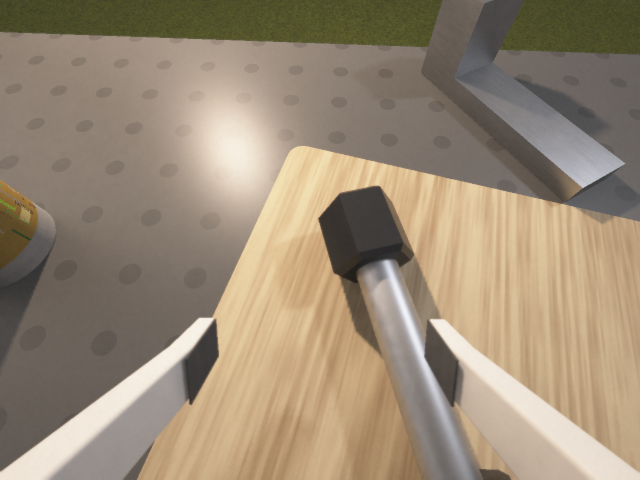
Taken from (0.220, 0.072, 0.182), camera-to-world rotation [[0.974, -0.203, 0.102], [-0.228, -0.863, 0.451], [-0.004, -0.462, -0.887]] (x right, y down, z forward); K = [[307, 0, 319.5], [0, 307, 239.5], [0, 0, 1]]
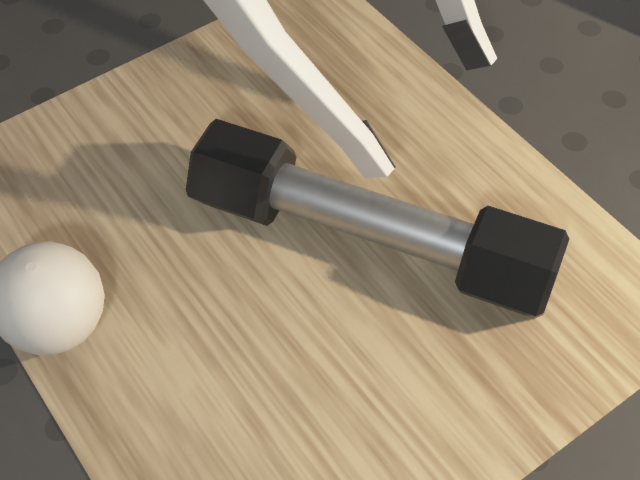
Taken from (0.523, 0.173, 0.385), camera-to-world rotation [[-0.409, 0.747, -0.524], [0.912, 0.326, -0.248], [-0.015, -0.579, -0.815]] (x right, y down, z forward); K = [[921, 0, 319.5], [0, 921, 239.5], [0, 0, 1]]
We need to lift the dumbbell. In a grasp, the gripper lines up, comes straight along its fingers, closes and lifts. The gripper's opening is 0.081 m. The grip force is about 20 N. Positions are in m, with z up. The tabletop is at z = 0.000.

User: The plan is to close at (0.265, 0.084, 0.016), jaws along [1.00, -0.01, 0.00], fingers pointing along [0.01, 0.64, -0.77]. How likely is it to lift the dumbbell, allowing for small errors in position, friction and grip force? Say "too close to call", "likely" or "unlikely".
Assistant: likely

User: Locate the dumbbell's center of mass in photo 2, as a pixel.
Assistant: (371, 216)
